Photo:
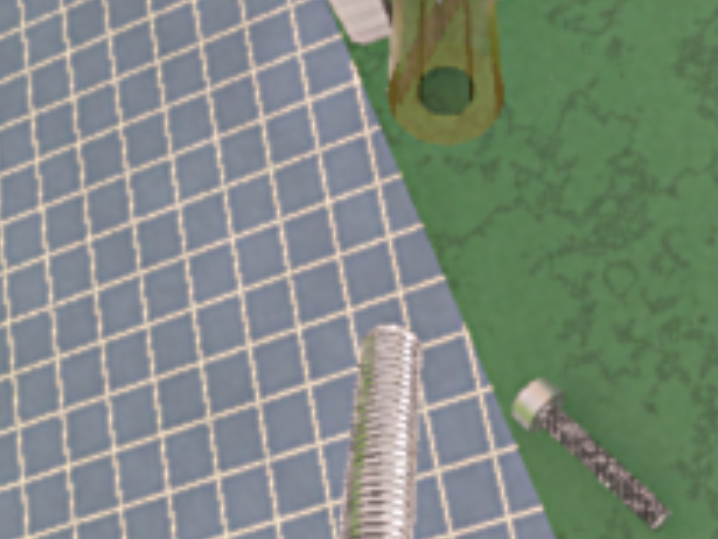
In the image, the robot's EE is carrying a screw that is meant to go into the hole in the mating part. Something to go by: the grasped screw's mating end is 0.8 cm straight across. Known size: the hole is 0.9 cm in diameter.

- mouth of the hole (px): (445, 93)
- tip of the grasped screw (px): (390, 349)
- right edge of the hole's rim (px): (474, 94)
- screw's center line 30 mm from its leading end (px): (377, 519)
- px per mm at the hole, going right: 6.3
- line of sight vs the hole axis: 27 deg
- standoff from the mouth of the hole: 62.5 mm
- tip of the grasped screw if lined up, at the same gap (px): (449, 327)
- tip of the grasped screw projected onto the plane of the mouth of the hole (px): (400, 112)

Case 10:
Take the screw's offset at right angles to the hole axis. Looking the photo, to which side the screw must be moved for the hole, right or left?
Right

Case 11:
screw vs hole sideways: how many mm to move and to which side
7.2 mm, right

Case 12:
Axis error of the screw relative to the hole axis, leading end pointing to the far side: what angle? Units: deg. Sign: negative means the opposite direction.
0

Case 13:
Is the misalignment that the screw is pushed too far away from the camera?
Yes

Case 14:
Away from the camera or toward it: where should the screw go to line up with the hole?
Toward it
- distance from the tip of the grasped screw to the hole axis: 7.9 mm
